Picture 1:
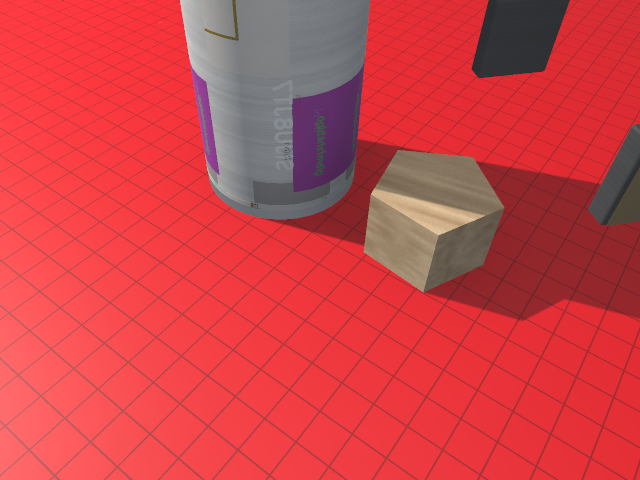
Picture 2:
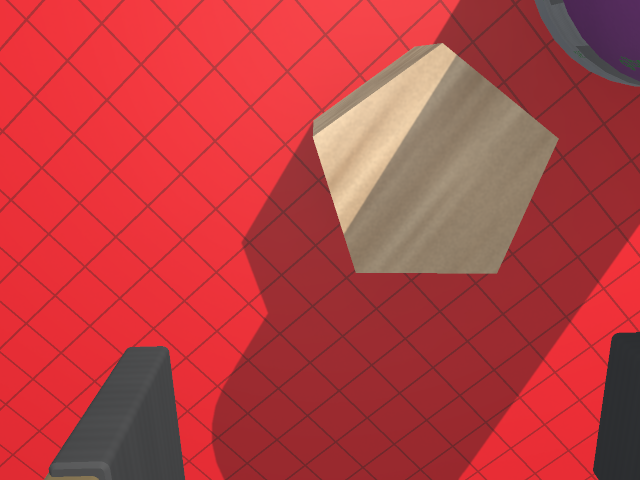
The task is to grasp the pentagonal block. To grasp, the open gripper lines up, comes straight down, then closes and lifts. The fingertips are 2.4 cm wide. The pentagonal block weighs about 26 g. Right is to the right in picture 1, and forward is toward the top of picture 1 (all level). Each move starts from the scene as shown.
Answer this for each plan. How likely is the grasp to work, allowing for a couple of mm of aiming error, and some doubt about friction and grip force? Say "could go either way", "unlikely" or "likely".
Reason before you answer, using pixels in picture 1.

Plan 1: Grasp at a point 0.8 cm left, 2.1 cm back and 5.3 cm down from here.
Open fingertips: (468, 220) and (557, 369)
Their height above the table: 0.5 cm
Way in: a finger hits the pentagonal block at (445, 167).
Answer: unlikely

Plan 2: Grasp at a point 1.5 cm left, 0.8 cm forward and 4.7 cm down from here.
Open fingertips: (442, 163) and (517, 285)
Their height above the table: 1.1 cm
Way in: clear.
The fingers overlap it by 1.9 cm from their tips.
Width at the pads: 3.6 cm
Once gripped, the pads press on it about 20° from head-on.
Weight: about 26 g
Center of mass: (429, 217), 1.6 cm horizontally from the middle of where it's gripped
The pads can hold that.
Answer: likely

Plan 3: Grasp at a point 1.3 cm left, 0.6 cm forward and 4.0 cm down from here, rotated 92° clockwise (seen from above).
Open fingertips: (399, 219) and (569, 198)
Their height above the table: 1.8 cm
Way in: a finger hits the pentagonal block at (383, 173).
Answer: unlikely
